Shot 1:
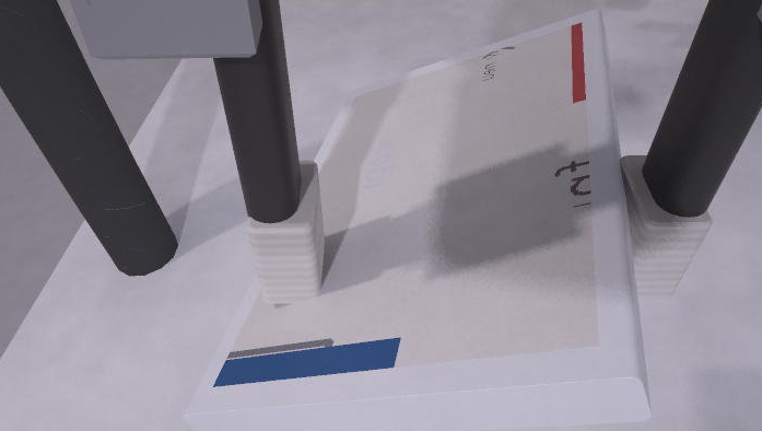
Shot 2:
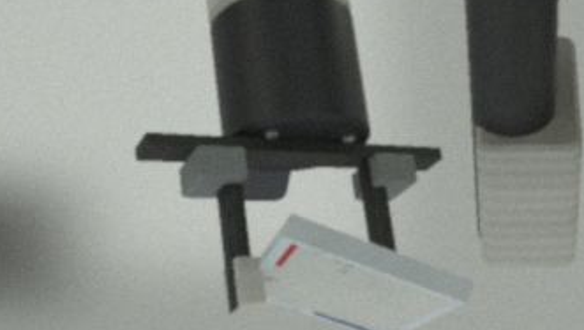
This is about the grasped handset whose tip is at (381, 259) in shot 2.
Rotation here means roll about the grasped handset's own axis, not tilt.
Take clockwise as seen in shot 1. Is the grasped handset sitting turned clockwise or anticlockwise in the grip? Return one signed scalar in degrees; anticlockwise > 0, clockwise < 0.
24
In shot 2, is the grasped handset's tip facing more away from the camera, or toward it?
toward
